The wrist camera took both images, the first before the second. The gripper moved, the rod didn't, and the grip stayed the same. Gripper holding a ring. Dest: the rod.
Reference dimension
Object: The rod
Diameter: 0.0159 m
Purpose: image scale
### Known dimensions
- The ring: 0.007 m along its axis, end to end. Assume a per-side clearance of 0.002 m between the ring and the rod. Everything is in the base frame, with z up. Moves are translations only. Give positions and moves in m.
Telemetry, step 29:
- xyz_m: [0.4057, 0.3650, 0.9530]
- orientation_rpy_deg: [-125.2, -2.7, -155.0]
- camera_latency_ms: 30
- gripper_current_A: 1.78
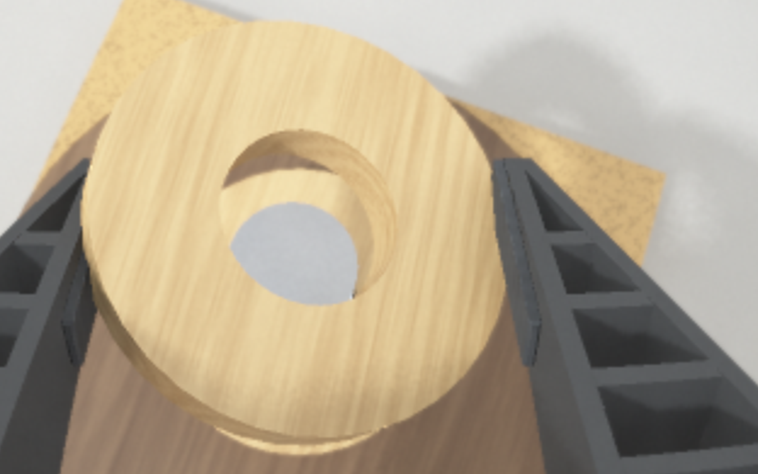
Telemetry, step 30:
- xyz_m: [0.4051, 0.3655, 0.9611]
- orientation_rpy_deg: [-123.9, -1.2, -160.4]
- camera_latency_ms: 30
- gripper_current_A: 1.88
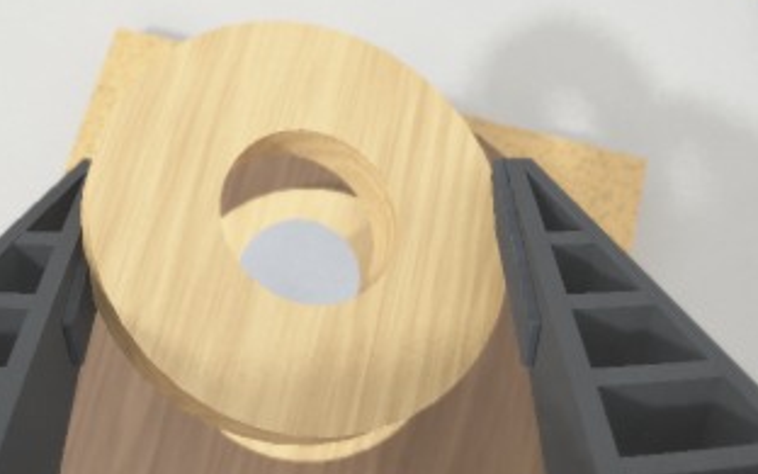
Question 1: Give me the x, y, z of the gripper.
[0.4051, 0.3655, 0.9611]

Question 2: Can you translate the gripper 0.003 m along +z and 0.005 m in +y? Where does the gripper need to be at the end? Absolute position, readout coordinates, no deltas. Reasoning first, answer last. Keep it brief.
Now at [0.4051, 0.3655, 0.9611]
Move by [0.0000, 0.0050, 0.0030]
x: 0.4051 + 0.0000 = 0.4051
y: 0.3655 + 0.0050 = 0.3705
z: 0.9611 + 0.0030 = 0.9641
Answer: [0.4051, 0.3705, 0.9641]
